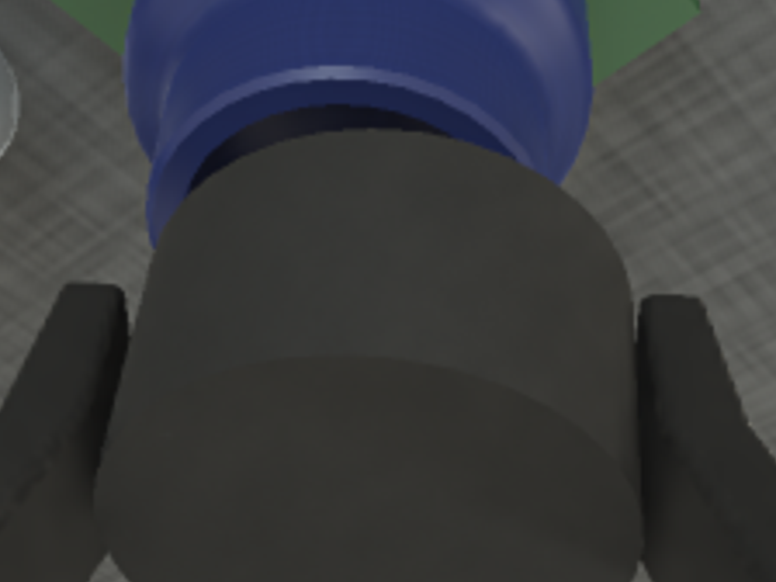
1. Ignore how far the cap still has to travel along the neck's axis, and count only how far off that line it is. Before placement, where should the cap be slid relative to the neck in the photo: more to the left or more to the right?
It should be slid more to the left.

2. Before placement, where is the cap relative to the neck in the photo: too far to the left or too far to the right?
It's too far to the right.

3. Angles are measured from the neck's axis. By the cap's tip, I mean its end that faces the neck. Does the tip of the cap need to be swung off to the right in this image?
No.

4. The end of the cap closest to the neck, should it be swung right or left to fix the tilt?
It should be swung left.

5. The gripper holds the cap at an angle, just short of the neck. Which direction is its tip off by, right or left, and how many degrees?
Right, 2 degrees
